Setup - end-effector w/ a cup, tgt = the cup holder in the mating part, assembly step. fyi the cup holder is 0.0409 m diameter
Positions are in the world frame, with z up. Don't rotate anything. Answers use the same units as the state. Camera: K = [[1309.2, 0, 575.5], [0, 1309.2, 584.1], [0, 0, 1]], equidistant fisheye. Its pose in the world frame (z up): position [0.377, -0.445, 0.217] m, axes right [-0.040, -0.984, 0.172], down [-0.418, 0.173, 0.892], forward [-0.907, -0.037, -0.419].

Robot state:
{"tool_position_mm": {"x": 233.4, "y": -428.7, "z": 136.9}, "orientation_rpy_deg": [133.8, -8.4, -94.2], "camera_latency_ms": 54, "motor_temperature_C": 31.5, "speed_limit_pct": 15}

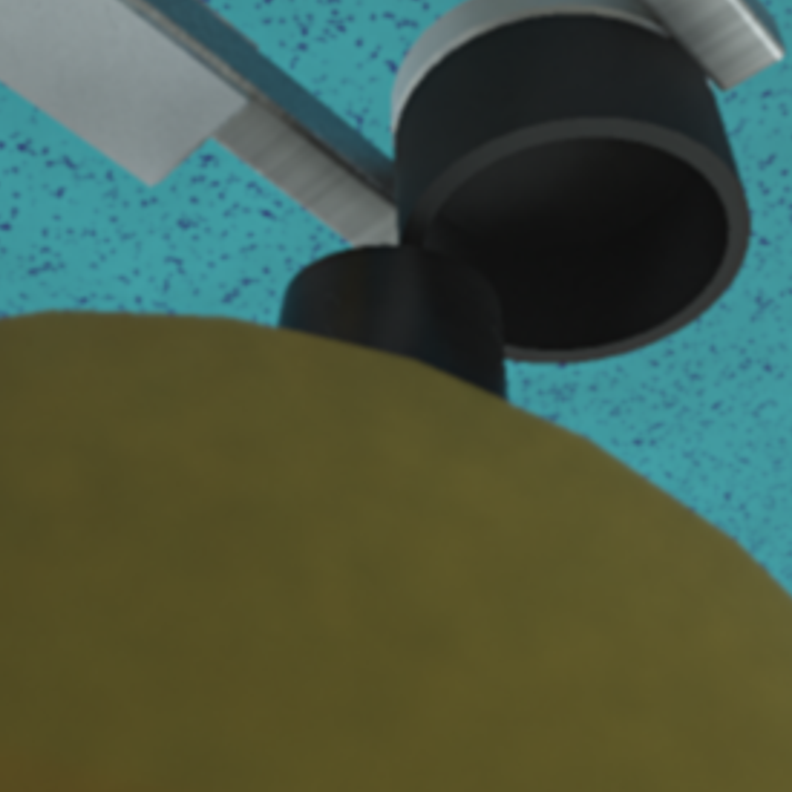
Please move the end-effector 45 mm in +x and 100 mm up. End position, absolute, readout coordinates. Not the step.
{"x": 278.4, "y": -428.7, "z": 236.9}
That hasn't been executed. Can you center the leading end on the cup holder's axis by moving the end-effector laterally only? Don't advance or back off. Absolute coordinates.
{"x": 236.3, "y": -454.1, "z": 137.8}
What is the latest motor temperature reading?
31.5 C
